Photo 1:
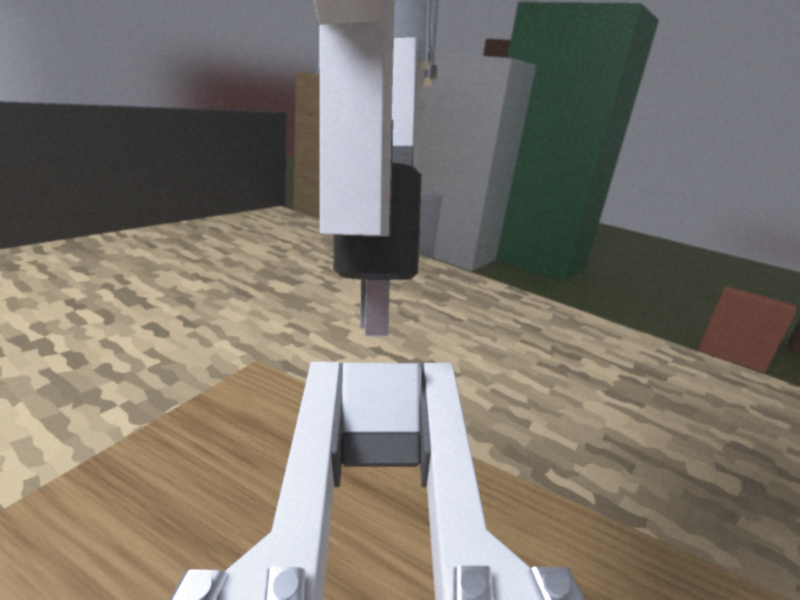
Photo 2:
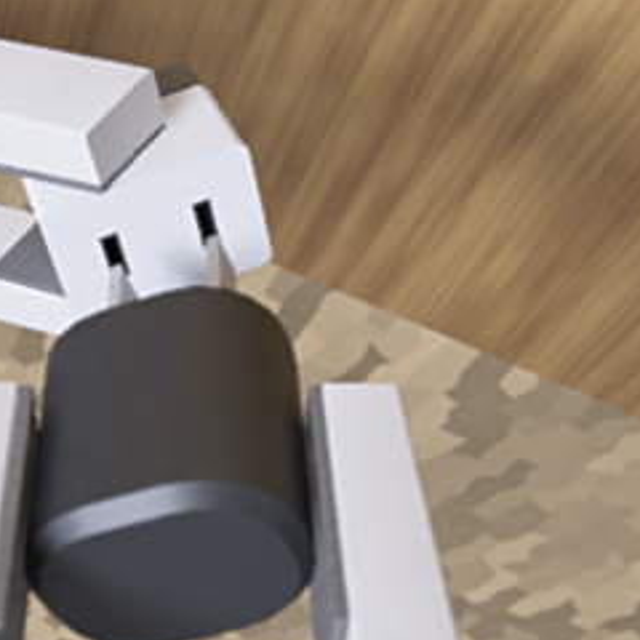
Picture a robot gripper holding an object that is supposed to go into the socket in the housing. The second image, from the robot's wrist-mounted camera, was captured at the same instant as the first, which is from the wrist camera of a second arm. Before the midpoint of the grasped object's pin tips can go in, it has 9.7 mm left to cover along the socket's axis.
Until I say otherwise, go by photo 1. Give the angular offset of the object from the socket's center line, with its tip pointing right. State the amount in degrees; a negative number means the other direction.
-1
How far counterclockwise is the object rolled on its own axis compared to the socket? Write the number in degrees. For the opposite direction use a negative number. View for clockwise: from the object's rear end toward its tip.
9
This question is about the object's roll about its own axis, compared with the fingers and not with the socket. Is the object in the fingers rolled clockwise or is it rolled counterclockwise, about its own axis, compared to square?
counterclockwise
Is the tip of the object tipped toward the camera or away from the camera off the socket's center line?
away
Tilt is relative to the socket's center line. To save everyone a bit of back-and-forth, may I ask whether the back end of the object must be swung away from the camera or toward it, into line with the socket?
Away
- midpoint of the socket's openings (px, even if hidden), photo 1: [382, 366]
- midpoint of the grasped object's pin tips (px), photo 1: [373, 332]
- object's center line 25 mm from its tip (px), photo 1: [375, 244]
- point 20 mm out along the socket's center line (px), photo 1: [382, 297]
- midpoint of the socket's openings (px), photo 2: [160, 239]
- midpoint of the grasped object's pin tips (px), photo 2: [173, 268]
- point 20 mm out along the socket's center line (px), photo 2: [207, 332]
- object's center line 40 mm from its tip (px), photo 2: [170, 535]
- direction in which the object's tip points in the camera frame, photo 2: [-0.04, -0.62, 0.78]
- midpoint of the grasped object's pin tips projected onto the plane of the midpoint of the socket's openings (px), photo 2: [152, 225]
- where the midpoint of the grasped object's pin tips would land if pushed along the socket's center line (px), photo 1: [372, 366]
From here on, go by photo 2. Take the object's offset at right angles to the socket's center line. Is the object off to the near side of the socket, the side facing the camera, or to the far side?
near
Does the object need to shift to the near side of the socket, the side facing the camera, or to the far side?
far
